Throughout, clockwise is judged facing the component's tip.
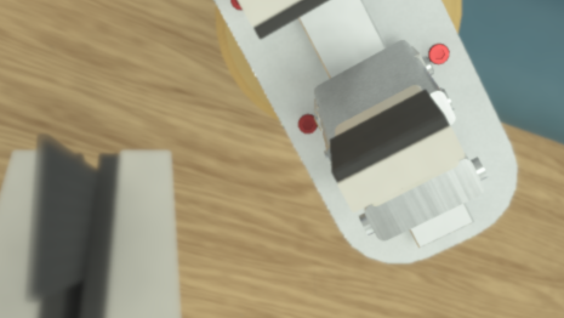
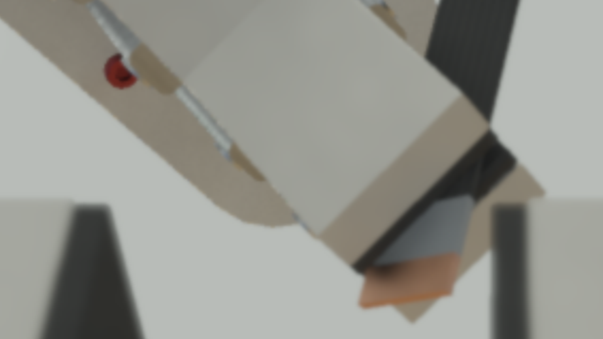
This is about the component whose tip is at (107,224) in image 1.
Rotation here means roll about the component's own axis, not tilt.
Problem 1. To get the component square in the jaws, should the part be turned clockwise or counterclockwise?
Clockwise
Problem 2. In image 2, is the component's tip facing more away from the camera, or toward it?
Toward
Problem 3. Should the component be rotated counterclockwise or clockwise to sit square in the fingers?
Clockwise
